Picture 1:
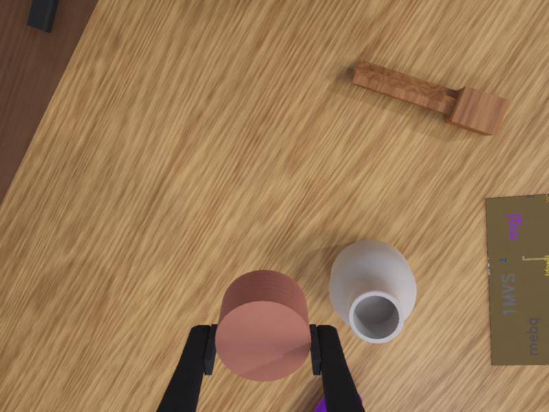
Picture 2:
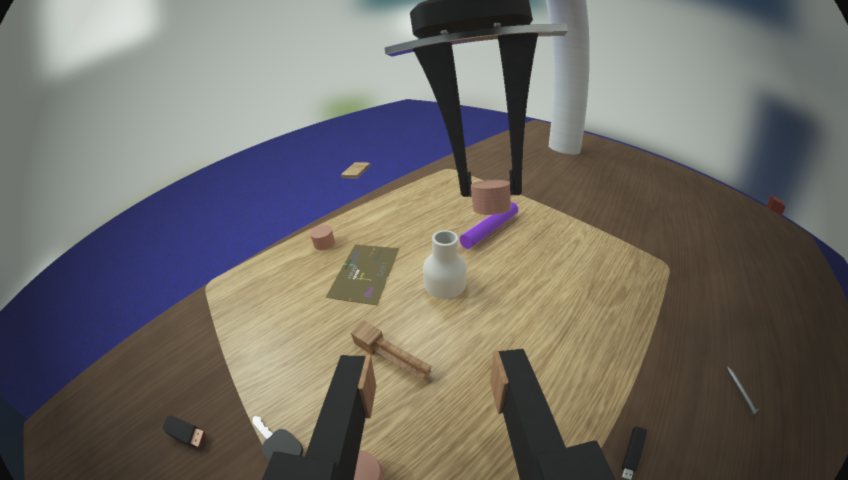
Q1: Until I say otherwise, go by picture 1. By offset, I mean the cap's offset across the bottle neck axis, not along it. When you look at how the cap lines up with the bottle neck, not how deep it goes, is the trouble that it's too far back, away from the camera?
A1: No
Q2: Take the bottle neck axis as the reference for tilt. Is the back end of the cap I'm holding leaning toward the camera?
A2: No.
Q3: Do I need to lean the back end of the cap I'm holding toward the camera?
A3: Yes.
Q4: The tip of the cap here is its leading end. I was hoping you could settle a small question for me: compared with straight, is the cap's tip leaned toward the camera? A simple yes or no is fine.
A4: Yes
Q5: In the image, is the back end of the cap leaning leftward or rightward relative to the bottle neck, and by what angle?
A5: Rightward, 10°
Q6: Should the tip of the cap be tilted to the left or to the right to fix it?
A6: The tip should be tilted to the right.
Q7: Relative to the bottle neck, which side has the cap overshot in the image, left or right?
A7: Left
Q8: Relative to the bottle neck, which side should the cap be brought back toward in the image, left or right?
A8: Right
